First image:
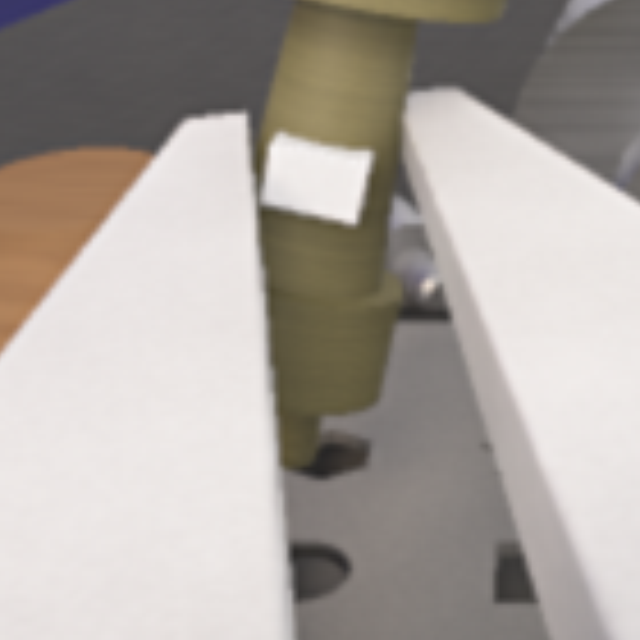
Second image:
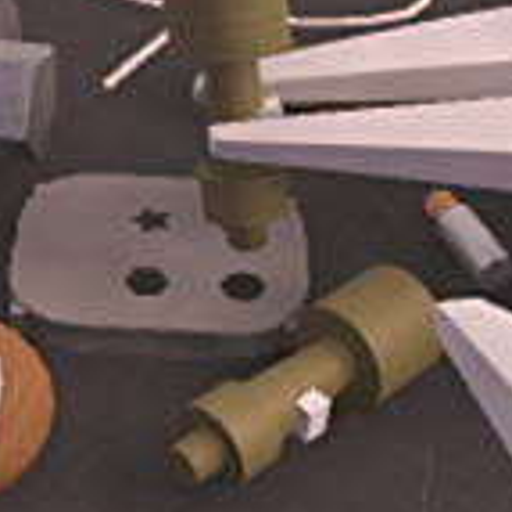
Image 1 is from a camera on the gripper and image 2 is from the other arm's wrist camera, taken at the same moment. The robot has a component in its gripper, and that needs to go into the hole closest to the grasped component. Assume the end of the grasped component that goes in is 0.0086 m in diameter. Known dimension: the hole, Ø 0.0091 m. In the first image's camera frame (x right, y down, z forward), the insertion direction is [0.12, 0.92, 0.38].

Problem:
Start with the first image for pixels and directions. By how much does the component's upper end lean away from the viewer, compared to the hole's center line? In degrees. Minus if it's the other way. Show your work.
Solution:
If it were straight, the component would be seen about 60° from end-on
It's seen about 66° from end-on
Its upper end leans 66 - 60 = 6° away from the viewer, so its bottom points toward the viewer
So: 6
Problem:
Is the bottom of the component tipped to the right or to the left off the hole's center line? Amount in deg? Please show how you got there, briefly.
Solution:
Bottom at (268, 449)
30 mm back along its center line: (331, 137)
If it were straight, that would be at (230, 146)
The difference has a component of 102.0 px to the right
At about 11.59 px/mm, that's 102.0 / 11.59 = 8.8 mm
Its upper end leans asin(8.8 / 30) = 17° that way, so its bottom points to the left
So: Left, 17°
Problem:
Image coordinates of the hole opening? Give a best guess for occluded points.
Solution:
(298, 571)
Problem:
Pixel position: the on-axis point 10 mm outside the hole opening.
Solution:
(287, 480)
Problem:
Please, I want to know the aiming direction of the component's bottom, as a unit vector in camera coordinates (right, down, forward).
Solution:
[-0.17, 0.94, 0.28]
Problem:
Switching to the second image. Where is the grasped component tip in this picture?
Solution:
(248, 243)
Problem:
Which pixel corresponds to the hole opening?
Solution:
(243, 286)
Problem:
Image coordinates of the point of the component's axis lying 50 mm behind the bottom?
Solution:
(225, 12)
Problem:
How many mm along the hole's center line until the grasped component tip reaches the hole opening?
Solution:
13.4 mm
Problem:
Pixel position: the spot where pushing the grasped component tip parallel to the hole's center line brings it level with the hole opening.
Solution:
(243, 290)
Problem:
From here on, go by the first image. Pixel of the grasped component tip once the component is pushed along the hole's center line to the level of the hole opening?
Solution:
(284, 571)
